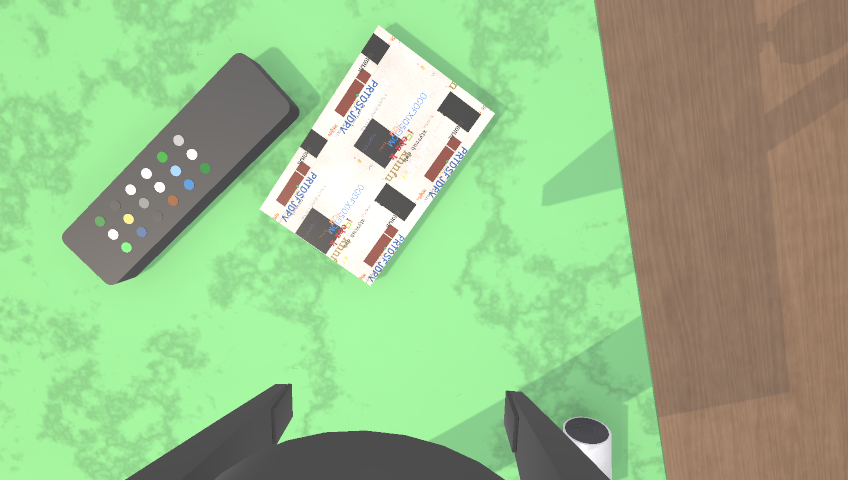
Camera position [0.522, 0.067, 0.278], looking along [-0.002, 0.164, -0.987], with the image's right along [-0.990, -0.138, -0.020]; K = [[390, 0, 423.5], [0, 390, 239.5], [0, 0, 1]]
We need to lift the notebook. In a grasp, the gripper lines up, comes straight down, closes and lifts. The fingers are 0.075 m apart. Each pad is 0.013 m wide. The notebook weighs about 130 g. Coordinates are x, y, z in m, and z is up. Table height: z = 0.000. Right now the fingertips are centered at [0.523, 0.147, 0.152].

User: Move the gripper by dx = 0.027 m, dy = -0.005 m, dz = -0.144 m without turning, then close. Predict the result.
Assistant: It slips out as the fingers close.

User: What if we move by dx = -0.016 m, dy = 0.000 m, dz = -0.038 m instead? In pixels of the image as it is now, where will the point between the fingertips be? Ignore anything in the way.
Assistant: [441, 359]

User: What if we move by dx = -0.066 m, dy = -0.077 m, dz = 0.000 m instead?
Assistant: [632, 214]

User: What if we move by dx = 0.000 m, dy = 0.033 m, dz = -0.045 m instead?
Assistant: [397, 412]

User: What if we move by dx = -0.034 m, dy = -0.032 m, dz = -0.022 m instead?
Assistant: [499, 310]
